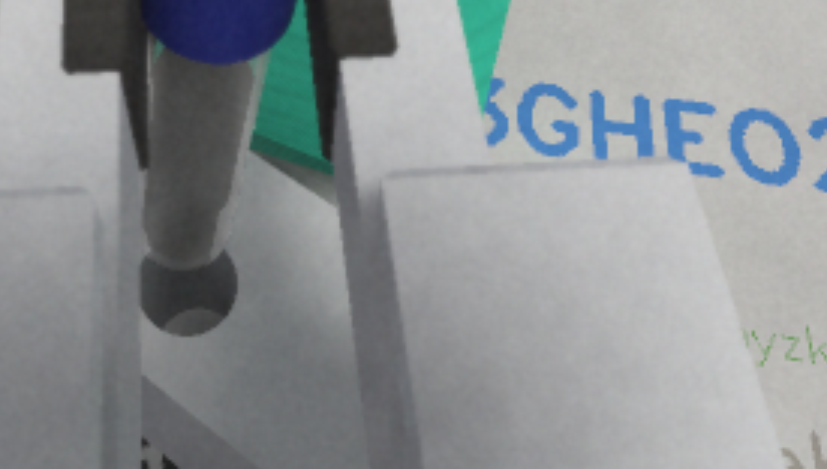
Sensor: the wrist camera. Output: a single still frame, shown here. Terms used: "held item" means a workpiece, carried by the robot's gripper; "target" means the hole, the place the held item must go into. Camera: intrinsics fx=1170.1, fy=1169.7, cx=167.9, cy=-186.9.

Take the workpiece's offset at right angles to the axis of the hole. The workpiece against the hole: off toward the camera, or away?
away
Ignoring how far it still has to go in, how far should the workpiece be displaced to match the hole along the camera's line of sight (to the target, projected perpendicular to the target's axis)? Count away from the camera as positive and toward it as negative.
-3.6 mm
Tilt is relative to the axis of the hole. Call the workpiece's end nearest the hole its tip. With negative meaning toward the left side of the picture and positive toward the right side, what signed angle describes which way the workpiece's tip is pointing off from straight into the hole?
-7°
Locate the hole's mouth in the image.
(186, 283)
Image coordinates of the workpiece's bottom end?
(181, 224)
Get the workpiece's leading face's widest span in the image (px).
88 px
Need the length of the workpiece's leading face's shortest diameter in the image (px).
84 px
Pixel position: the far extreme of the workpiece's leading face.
(174, 183)
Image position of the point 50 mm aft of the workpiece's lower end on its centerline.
(213, 9)
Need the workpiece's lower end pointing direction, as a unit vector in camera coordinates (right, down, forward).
[-0.05, 0.66, 0.75]
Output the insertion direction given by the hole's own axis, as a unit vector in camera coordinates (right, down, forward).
[0.07, 0.66, 0.75]
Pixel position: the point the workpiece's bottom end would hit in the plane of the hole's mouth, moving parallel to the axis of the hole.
(185, 255)
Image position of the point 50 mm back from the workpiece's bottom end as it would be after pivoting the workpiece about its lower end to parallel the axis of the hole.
(147, 12)
